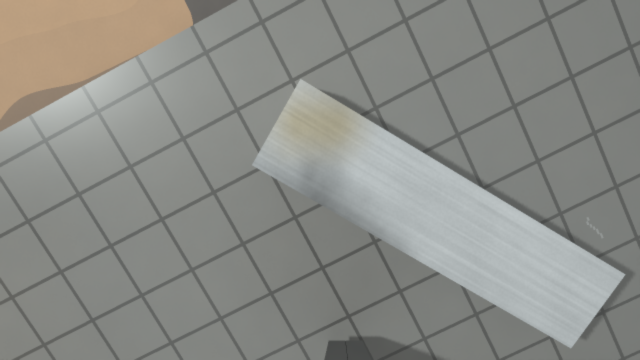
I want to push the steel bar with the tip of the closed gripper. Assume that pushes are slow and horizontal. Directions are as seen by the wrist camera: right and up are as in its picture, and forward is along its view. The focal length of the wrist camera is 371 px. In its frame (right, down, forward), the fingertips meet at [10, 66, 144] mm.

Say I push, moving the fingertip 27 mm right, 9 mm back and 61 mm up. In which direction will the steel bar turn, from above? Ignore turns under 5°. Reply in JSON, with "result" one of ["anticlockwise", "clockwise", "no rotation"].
{"result": "clockwise"}

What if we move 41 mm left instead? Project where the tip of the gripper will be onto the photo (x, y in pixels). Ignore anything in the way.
[240, 350]

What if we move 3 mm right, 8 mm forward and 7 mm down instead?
[350, 359]
